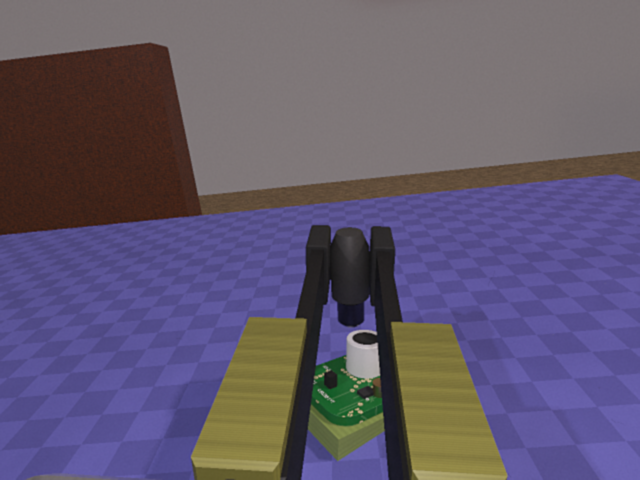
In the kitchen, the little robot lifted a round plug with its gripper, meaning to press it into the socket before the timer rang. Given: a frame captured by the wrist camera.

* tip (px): [351, 322]
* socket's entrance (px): [365, 338]
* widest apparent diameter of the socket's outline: 27 px
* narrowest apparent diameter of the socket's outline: 13 px
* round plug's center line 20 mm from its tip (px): [350, 282]
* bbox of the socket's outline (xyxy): [352, 332, 379, 345]
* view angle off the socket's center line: 62.1 degrees
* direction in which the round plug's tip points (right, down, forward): [0.05, 0.93, 0.38]
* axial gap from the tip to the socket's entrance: 8.8 mm
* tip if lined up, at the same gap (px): [366, 320]
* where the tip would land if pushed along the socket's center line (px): [350, 340]
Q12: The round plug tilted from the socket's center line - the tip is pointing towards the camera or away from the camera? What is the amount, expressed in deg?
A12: 7.2 degrees away
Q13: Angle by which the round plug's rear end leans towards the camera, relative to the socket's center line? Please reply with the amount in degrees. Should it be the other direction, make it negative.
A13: 7.2
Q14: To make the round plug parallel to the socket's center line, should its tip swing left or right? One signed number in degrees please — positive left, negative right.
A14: 2.2
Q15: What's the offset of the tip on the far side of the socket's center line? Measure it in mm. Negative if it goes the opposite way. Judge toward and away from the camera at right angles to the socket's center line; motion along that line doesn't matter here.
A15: -2.3
